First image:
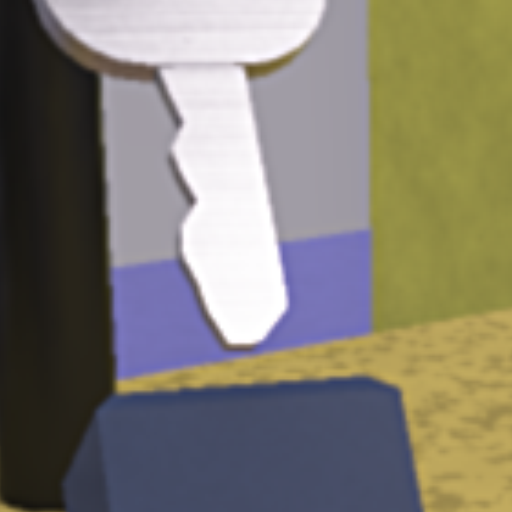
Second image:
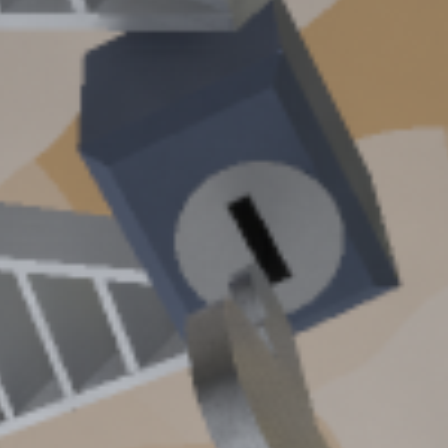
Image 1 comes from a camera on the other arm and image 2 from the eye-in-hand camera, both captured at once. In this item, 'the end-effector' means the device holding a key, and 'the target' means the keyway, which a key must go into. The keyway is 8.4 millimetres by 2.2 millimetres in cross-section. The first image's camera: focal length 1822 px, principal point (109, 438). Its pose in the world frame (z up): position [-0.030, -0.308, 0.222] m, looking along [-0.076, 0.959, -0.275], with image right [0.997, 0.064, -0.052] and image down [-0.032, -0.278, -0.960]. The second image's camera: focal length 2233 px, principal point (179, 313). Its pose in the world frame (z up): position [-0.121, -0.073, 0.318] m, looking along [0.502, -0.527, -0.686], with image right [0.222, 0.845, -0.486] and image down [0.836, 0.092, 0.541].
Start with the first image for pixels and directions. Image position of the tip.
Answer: (241, 346)
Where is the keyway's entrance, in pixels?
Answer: (239, 417)
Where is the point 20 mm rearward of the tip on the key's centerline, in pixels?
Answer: (204, 128)
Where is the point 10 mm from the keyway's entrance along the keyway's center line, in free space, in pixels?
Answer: (221, 301)
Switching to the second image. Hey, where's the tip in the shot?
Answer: (254, 279)
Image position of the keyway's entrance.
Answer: (259, 240)
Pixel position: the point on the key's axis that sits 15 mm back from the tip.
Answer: (271, 353)
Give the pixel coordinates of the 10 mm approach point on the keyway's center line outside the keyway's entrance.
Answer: (265, 287)
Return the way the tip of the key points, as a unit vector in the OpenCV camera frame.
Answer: [-0.05, -0.39, 0.92]
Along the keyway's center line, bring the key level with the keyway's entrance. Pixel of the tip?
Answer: (251, 253)
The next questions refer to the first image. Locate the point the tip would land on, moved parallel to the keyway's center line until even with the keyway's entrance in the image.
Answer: (251, 411)
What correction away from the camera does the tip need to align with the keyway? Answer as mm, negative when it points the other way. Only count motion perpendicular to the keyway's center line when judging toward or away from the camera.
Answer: 0.9
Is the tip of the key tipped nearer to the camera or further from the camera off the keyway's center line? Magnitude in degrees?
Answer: 2° nearer
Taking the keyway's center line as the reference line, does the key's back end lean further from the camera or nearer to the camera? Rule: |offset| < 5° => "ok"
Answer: ok
